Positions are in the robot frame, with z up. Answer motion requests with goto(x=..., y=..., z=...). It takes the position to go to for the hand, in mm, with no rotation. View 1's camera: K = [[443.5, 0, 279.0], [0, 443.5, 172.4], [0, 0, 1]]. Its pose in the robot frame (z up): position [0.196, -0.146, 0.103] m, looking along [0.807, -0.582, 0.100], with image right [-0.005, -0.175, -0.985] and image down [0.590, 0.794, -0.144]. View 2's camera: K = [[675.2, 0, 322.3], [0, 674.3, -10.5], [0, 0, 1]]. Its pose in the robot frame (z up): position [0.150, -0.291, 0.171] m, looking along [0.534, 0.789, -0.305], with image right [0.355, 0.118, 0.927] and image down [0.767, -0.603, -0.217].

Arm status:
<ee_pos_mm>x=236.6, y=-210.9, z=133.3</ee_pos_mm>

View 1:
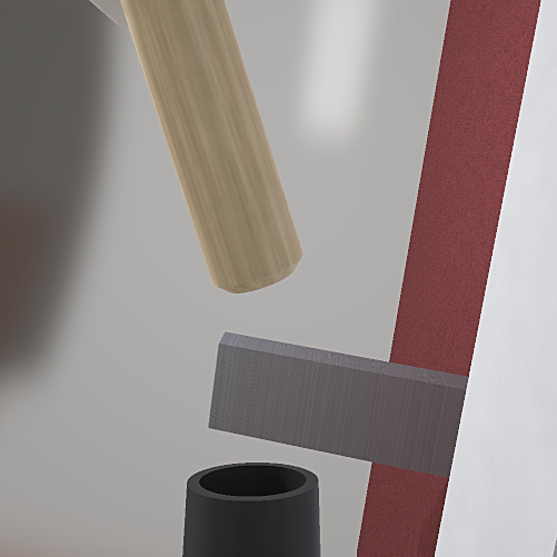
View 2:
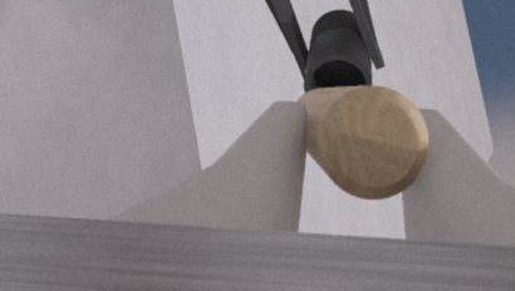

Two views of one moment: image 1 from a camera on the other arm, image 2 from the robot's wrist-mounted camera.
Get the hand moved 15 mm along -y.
goto(x=236.6, y=-225.9, z=133.3)
